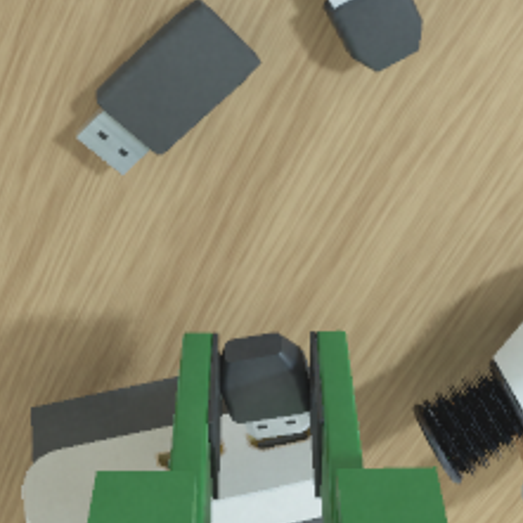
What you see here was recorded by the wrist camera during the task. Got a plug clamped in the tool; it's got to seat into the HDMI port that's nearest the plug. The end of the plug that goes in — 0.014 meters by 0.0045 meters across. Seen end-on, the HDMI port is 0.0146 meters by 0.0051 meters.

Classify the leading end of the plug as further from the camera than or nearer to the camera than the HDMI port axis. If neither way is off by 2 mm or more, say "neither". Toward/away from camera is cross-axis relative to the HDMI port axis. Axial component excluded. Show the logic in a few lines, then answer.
Tip at [279, 427], HDMI port at [282, 436]
Gap along the axis ≈ 7.8 mm
Pushed straight in, it lands at [282, 451]
Its miss has a component of 15.1 px nearer to the camera
Scale that way ≈ 3.26 px/mm
Offset = 15.1 / 3.26 = 4.6 mm
Final answer: Nearer
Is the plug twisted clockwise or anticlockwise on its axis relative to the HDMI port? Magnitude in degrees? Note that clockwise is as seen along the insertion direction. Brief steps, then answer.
Across its tip, its midline runs from [248, 432] to [311, 423]
Matched to the HDMI port, that would run from [249, 437] to [310, 418]
So it's rolled about 11° clockwise
Final answer: 11° clockwise
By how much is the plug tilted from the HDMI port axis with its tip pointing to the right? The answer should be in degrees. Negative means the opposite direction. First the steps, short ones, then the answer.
Tip at [279, 427]
20 mm back along its center line: [260, 369]
If it were straight, that would be at [271, 359]
The difference has a component of 11.7 px to the left
At about 4.98 px/mm, that's 11.7 / 4.98 = 2.3 mm
Its rear end leans asin(2.3 / 20) = 7° that way, so its tip points to the right
Final answer: 7
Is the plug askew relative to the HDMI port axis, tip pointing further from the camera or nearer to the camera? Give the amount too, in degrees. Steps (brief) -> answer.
Tip at [279, 427]
20 mm back along its center line: [260, 369]
If it were straight, that would be at [271, 359]
The difference has a component of 7.5 px nearer to the camera
At about 3.34 px/mm, that's 7.5 / 3.34 = 2.2 mm
Its rear end leans asin(2.2 / 20) = 6° that way, so its tip points further from the camera
Final answer: 6° further
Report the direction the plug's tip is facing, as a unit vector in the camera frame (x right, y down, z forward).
[0.20, 0.63, 0.75]
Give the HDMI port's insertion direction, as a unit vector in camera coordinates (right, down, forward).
[0.09, 0.73, 0.68]
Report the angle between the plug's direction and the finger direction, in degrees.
78
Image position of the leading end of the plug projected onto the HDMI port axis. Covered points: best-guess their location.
[279, 412]
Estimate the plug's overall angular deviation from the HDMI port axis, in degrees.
9
